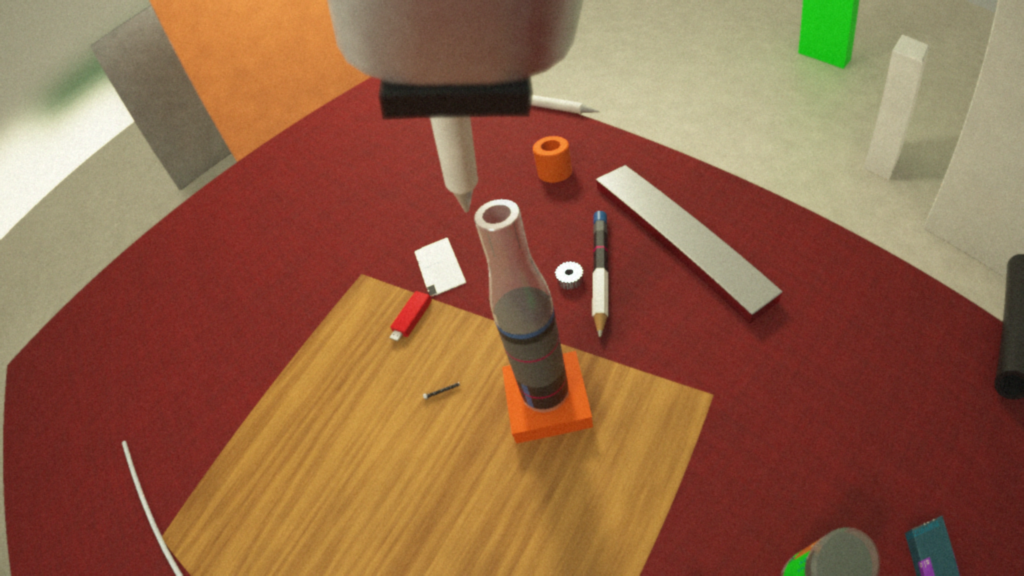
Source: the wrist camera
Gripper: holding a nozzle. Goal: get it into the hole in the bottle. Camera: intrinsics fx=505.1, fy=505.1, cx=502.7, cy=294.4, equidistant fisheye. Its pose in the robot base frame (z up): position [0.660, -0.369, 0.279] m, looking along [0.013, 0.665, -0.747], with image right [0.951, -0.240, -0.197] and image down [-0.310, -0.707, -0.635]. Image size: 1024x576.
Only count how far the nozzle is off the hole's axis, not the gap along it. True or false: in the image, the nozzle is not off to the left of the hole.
False

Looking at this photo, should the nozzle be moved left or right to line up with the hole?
It should be moved right.

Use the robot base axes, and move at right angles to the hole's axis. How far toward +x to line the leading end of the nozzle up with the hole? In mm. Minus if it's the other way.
10.6

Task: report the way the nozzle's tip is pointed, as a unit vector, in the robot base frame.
[-0.08, 0.35, -0.93]

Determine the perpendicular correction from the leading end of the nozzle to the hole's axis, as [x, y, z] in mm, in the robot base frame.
[10.6, -5.9, 0.0]

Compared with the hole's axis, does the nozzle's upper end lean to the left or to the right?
right

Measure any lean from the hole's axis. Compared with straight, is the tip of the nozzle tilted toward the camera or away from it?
The tip is tilted 20° away from the camera.

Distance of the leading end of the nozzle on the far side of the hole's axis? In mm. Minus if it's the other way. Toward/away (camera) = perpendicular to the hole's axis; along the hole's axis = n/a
5.6

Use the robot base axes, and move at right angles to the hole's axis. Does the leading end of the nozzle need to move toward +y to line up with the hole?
no

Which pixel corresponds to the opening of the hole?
(496, 213)

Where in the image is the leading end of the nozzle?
(466, 210)

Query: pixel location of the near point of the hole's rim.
(499, 223)

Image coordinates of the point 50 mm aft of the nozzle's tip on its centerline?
(452, 127)

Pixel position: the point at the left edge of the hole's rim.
(482, 218)

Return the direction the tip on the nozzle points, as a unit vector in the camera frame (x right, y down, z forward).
[0.03, 0.37, 0.93]

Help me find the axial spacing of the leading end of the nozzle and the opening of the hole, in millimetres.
1.7 mm

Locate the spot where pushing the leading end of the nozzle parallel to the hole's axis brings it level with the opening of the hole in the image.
(467, 213)
